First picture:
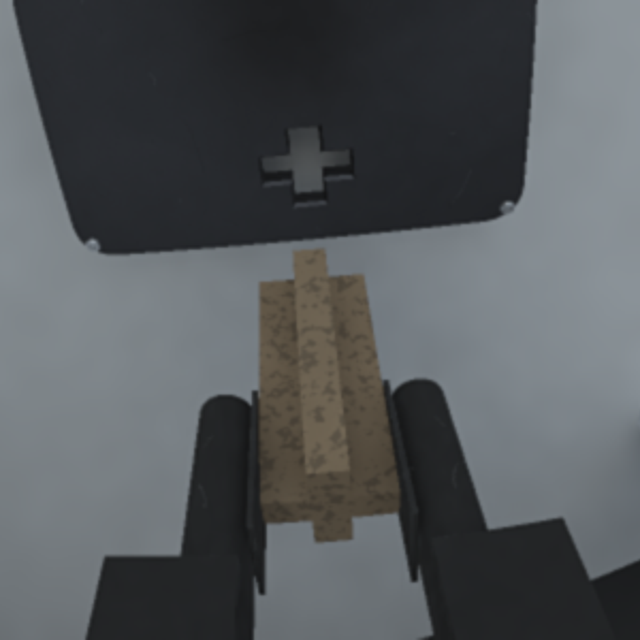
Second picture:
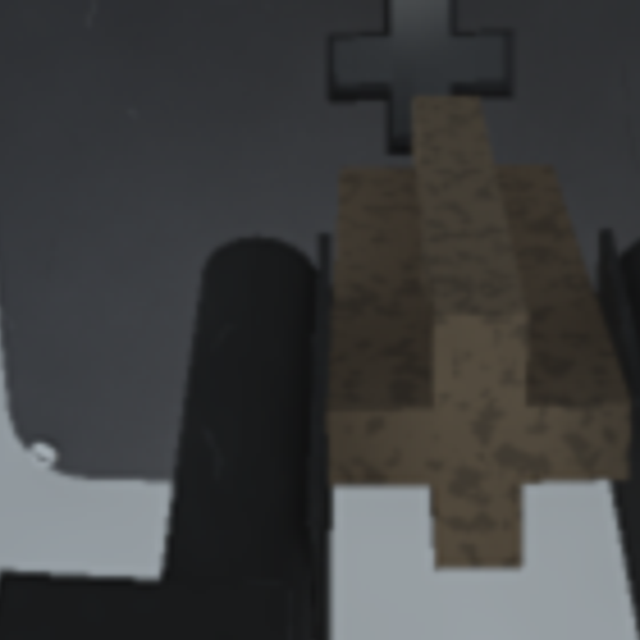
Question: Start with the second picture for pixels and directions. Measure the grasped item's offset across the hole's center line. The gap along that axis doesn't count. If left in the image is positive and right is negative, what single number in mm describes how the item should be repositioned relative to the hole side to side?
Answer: +1.4 mm
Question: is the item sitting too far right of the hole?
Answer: yes
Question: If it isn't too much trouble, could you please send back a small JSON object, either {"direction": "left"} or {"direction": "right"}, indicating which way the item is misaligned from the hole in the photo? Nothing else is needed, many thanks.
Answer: {"direction": "right"}
